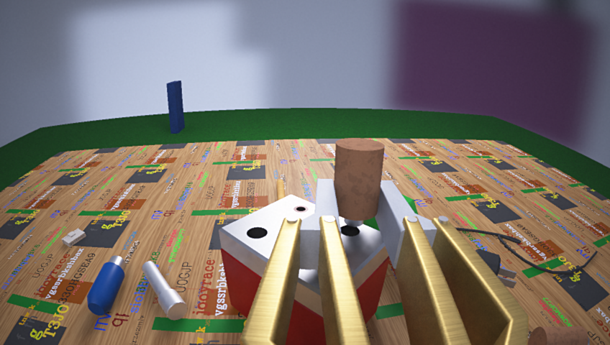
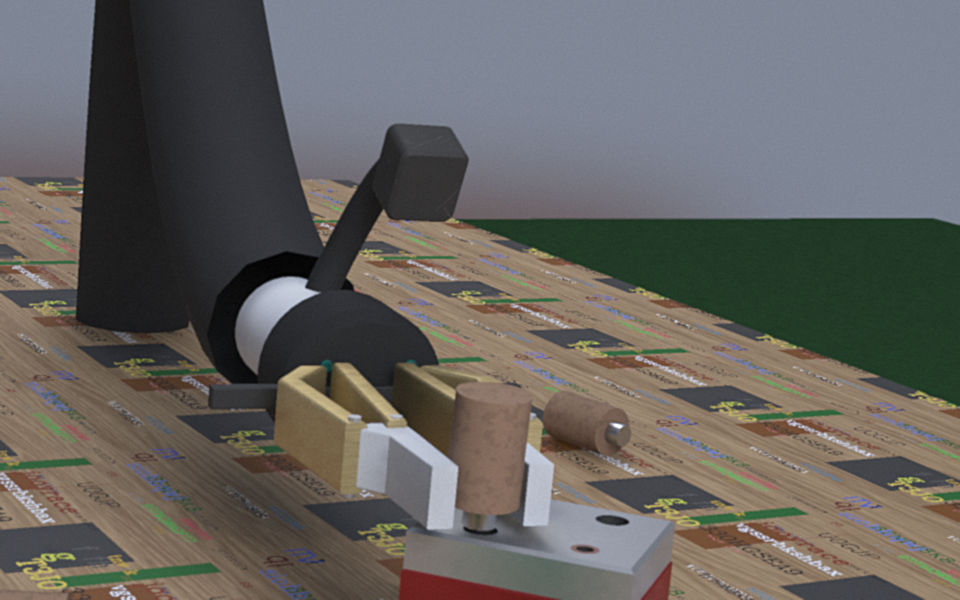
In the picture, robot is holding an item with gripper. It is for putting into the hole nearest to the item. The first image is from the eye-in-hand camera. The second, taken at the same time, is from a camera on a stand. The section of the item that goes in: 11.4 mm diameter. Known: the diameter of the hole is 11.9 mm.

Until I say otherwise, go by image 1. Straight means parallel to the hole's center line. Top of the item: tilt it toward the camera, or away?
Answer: Toward
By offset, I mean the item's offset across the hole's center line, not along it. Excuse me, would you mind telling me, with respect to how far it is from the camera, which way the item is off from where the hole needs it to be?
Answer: Too far from the camera
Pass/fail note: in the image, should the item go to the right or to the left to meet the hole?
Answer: To the left
